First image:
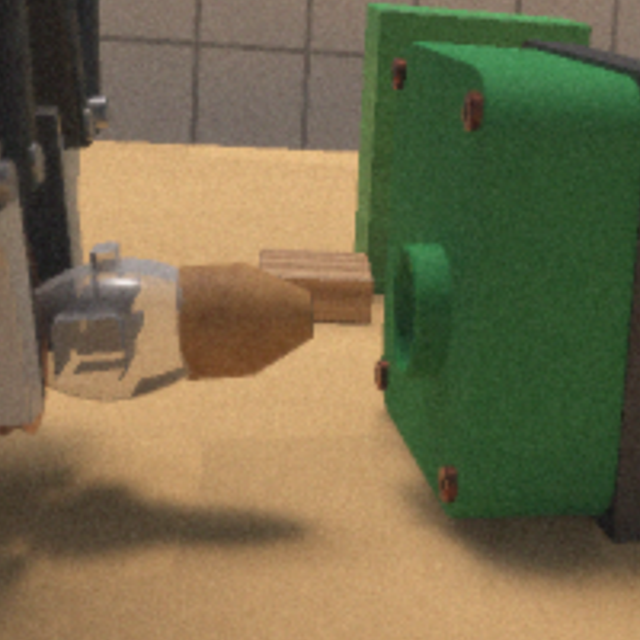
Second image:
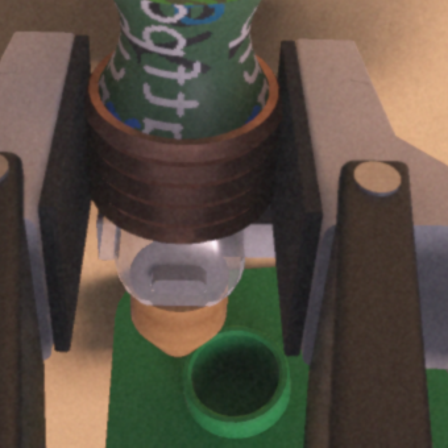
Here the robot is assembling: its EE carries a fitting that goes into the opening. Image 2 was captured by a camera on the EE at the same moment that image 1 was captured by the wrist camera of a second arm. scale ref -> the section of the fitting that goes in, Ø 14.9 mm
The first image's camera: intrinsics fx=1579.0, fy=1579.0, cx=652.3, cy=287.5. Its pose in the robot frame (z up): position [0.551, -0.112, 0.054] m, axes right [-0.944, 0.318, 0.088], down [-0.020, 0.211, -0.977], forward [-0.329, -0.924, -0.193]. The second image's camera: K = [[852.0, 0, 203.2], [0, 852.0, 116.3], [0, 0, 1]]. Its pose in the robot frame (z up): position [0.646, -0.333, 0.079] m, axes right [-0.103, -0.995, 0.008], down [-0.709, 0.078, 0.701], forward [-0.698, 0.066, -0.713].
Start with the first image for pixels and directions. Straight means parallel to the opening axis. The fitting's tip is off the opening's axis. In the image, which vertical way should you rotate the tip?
Down
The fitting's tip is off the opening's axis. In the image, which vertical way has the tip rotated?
Up
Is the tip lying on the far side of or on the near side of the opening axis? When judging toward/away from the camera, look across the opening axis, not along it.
near side
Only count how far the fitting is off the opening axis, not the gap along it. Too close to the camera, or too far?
Too close.
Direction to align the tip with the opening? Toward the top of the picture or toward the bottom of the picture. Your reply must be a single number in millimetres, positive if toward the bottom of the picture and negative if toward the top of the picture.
-0.6
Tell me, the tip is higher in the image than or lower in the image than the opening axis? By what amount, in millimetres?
lower, 0.6 mm
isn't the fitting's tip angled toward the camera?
yes
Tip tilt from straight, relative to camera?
9° toward the camera.
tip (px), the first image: (312, 315)
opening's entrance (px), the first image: (403, 312)
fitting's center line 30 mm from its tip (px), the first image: (73, 331)
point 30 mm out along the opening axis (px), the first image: (178, 308)
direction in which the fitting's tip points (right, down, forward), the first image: [0.98, -0.06, 0.18]
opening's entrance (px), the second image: (234, 372)
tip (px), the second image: (177, 340)
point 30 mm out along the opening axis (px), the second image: (219, 271)
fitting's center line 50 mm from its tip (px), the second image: (183, 89)
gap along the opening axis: 13.5 mm
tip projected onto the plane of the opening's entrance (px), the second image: (187, 382)
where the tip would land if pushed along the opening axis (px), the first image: (414, 316)
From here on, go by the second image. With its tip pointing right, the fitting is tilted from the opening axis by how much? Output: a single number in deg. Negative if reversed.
-9
